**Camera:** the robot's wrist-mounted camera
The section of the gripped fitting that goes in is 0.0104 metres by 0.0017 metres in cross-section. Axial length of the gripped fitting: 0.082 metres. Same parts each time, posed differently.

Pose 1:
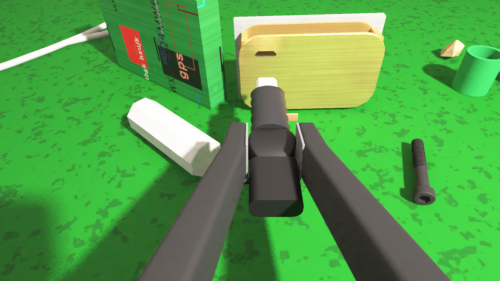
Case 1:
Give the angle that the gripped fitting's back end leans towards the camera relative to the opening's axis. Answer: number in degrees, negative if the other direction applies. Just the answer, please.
0
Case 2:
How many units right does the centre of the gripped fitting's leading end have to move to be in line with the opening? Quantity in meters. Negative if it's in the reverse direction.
0.0006
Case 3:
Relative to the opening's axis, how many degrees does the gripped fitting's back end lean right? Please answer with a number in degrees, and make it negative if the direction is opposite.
0
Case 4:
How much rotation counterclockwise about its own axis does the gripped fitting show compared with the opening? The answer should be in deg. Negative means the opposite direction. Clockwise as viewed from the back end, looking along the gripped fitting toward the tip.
-2
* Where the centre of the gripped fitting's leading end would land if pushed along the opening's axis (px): (265, 61)
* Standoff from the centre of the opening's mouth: 0.0189 m

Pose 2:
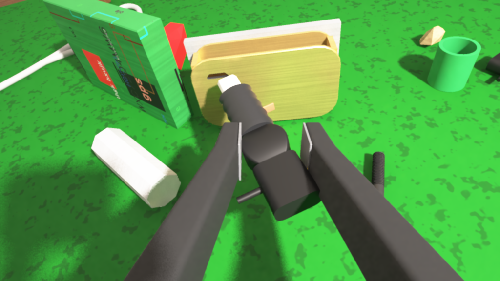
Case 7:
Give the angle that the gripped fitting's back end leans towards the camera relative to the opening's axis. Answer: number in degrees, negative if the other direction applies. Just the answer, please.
5
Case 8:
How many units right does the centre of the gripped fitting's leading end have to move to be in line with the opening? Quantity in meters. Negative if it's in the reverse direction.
-0.0046
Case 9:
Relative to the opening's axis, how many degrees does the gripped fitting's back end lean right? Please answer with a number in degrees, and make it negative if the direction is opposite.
19
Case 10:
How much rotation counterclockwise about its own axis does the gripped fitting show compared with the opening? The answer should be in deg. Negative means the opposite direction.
6
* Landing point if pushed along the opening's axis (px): (226, 67)
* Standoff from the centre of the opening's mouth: 0.0102 m

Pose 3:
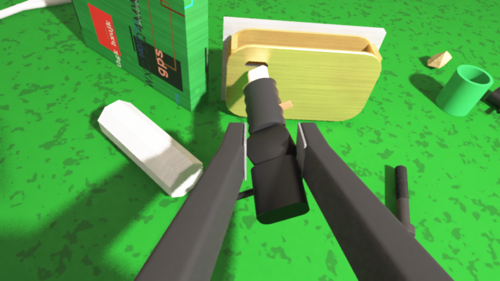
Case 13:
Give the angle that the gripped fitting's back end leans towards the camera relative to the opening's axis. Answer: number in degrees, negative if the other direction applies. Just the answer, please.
1
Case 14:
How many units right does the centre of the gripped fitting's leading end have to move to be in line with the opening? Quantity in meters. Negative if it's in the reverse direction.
0.0003
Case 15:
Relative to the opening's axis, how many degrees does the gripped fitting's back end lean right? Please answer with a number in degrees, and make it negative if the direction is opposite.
4
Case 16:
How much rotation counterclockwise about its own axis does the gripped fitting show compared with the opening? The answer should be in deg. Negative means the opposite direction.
28
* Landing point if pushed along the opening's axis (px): (256, 66)
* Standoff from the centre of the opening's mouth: 0.0020 m

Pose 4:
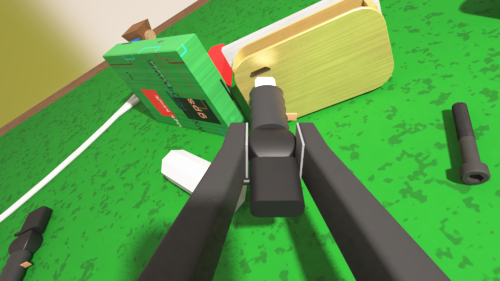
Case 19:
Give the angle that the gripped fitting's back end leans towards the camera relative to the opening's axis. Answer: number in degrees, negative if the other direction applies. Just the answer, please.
-1
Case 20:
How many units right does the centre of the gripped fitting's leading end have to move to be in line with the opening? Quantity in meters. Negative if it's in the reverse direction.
-0.0026
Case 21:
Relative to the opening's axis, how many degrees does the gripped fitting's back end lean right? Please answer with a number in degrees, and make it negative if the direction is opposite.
1
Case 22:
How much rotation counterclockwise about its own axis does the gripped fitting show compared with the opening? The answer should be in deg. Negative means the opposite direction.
-26
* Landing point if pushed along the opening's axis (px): (264, 71)
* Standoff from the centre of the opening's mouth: 0.0074 m

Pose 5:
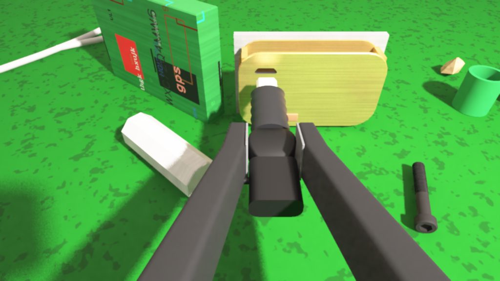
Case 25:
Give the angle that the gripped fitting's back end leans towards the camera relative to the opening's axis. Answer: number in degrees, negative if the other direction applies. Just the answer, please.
0
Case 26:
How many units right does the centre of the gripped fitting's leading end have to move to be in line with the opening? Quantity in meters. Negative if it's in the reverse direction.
0.0000
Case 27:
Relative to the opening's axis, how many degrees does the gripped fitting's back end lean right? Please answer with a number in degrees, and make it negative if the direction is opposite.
0
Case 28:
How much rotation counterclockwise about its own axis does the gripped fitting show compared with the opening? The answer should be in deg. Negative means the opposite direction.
0
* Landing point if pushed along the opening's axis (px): (265, 70)
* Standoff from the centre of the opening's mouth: 0.0085 m
